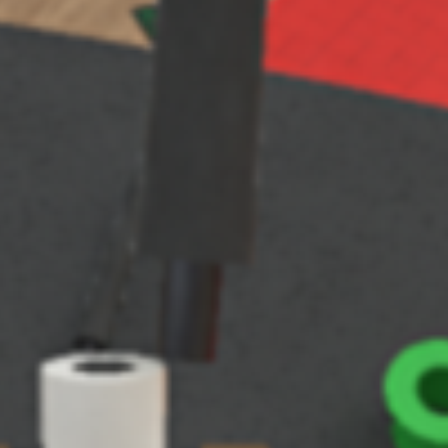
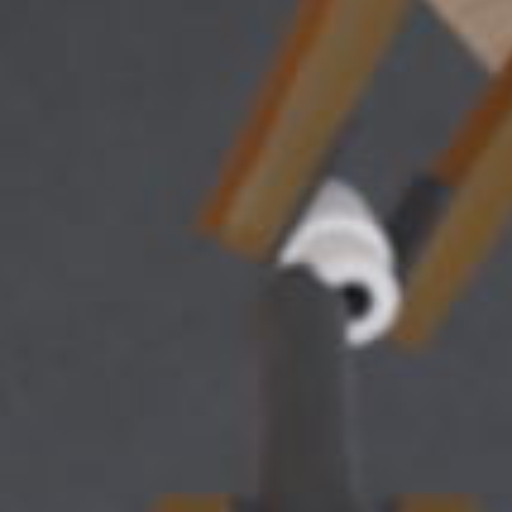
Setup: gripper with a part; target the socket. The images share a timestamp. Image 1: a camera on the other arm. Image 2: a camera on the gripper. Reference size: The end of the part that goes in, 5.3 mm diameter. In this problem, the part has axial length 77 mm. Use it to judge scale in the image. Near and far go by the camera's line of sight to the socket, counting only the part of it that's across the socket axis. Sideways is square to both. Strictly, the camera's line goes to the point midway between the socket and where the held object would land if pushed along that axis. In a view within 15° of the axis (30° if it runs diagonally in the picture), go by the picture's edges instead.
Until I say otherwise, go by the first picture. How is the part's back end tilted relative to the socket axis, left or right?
Right
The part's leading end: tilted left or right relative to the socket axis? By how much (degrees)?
4 degrees left
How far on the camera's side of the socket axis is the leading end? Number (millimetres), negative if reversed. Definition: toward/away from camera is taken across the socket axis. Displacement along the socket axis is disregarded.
-0.9
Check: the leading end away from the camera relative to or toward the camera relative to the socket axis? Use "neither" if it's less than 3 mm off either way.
neither
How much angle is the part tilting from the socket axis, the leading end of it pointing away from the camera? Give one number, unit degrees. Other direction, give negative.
-8
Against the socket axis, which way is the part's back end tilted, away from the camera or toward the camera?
Away
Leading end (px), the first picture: (185, 359)
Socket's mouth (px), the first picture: (103, 367)
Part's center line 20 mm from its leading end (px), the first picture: (202, 141)
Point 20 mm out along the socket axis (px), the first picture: (102, 146)
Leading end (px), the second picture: (297, 279)
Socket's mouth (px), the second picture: (351, 301)
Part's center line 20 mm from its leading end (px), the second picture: (300, 365)
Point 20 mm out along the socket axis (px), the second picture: (385, 376)
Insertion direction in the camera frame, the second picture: [-0.20, -0.55, 0.81]
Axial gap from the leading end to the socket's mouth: 0.5 mm
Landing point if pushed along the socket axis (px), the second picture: (296, 278)
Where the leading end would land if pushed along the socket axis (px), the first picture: (185, 365)
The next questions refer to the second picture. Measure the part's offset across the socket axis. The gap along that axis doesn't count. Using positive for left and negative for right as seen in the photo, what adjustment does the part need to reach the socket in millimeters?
-4.8 mm
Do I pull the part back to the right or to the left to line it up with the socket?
right
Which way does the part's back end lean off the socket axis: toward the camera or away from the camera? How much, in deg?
1 degree away
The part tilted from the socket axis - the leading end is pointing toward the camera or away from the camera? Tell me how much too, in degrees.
1 degree toward
